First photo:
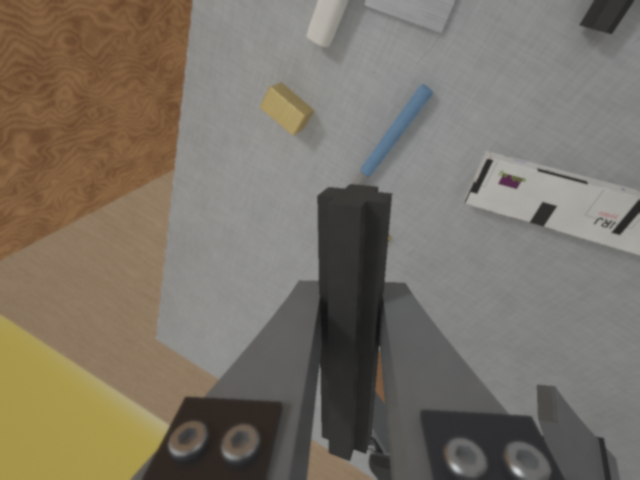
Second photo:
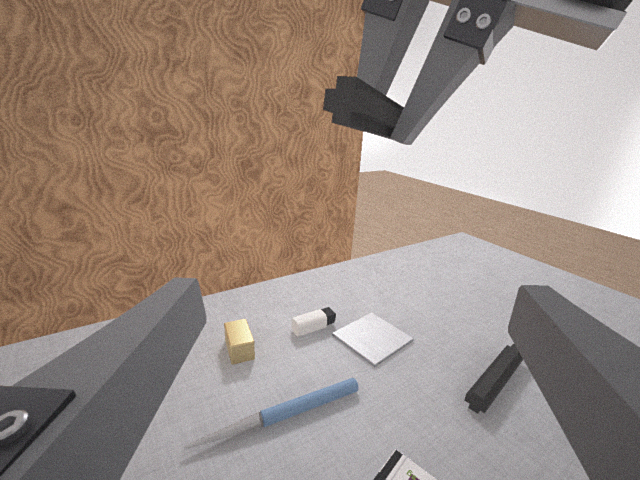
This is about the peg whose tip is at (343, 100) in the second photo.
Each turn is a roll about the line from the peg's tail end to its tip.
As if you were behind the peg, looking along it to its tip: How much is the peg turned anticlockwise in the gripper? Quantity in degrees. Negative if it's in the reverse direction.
-17

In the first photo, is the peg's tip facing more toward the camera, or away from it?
away

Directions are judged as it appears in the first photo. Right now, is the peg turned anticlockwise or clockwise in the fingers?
clockwise

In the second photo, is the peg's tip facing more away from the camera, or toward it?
toward
